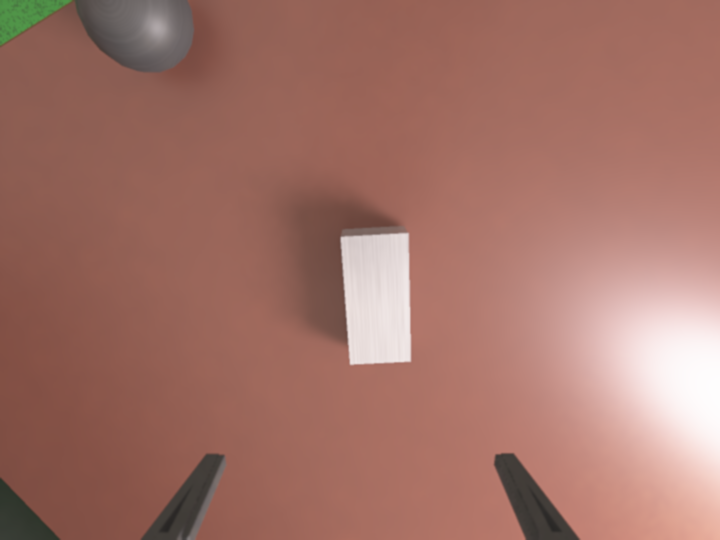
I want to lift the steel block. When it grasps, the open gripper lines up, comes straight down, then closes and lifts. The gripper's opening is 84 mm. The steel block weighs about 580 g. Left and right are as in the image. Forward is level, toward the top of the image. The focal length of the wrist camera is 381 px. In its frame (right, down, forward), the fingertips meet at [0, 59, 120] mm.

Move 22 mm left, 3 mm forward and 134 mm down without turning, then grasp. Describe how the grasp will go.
A finger hits the steel block on the way in.

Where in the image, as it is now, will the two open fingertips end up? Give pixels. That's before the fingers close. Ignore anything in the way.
[261, 294] and [391, 294]

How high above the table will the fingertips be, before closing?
11 mm
